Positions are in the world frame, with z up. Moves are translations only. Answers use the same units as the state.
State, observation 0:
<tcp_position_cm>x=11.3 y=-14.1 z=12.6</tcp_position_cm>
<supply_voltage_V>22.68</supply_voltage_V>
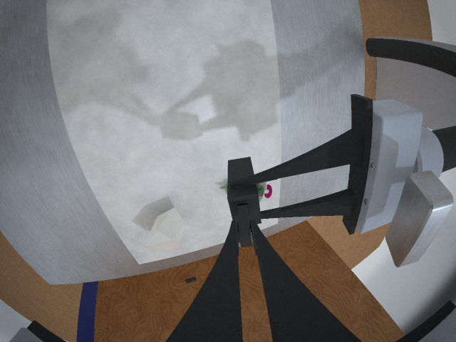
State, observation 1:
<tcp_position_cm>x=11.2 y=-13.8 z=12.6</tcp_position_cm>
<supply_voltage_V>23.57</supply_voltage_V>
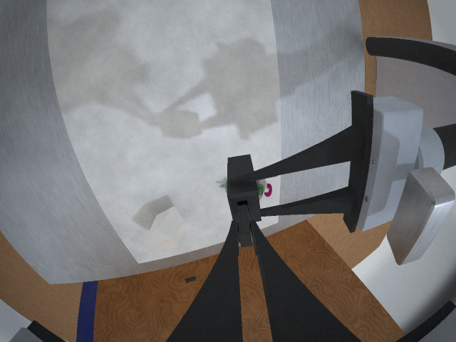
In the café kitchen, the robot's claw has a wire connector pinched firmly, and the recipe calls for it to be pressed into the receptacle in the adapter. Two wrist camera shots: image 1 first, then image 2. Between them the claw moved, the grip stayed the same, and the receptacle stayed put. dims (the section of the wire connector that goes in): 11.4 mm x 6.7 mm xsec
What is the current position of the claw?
x=11.2 y=-13.8 z=12.6

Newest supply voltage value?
23.57 V

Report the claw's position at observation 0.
x=11.3 y=-14.1 z=12.6
